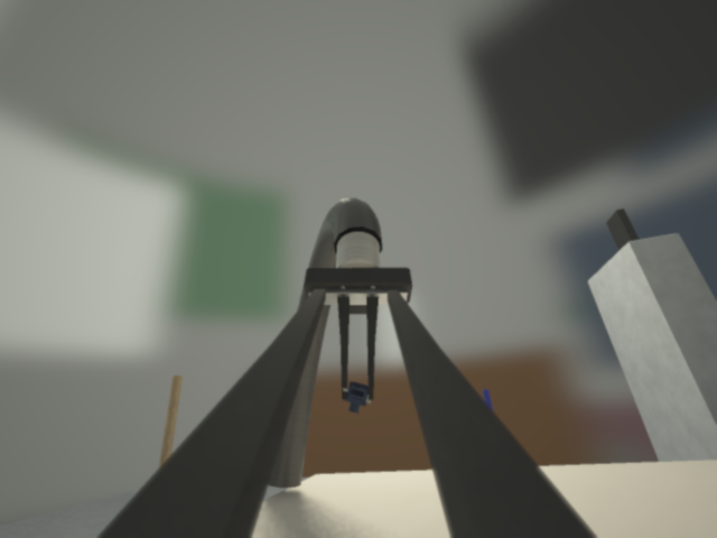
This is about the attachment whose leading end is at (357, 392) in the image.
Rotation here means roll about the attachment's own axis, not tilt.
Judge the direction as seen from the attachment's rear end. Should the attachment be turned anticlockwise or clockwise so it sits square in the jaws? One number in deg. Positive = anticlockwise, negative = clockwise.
-14
